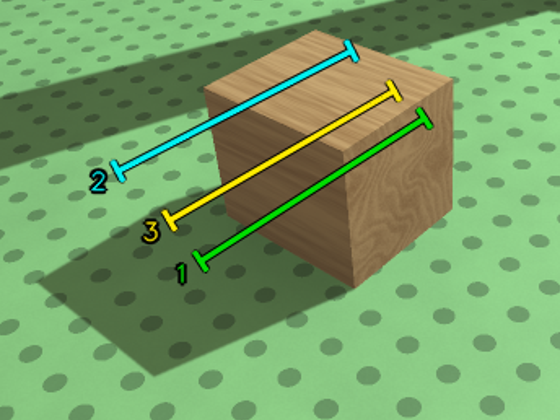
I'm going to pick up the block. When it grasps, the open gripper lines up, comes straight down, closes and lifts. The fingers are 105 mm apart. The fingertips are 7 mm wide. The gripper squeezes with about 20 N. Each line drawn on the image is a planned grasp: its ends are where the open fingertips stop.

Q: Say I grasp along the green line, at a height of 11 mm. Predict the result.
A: It's held firmly, and lifts cleanly.
